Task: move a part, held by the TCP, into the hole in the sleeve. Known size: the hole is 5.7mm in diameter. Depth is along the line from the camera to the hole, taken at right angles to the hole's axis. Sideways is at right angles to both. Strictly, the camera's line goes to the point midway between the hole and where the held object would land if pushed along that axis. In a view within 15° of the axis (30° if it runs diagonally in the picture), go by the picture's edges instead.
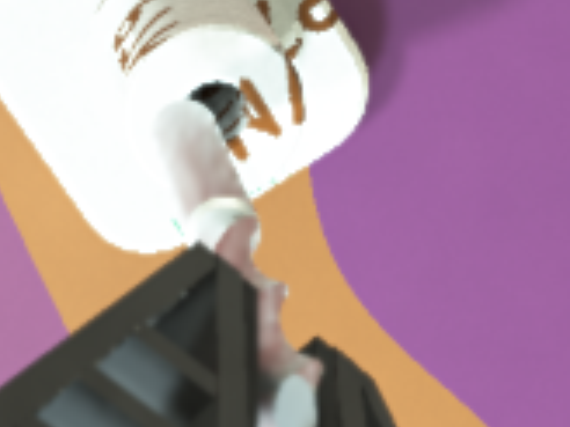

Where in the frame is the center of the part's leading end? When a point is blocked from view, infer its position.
(183, 129)
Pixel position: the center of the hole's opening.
(216, 114)
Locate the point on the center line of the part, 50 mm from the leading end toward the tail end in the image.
(272, 358)
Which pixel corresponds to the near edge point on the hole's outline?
(203, 85)
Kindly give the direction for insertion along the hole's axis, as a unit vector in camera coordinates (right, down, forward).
[-0.16, -0.39, 0.91]
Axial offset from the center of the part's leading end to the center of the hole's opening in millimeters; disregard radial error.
3.9 mm
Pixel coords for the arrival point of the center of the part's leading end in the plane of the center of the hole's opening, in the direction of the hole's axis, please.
(177, 115)
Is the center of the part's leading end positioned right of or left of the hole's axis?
left
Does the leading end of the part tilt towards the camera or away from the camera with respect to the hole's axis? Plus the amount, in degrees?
away, 1.2 degrees
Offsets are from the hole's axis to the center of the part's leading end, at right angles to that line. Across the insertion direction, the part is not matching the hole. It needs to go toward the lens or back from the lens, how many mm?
Back from the lens, 1.4 mm.
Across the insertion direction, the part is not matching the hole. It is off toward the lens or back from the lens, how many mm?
Toward the lens, 1.4 mm.
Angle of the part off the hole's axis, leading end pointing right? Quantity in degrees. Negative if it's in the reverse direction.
0.5
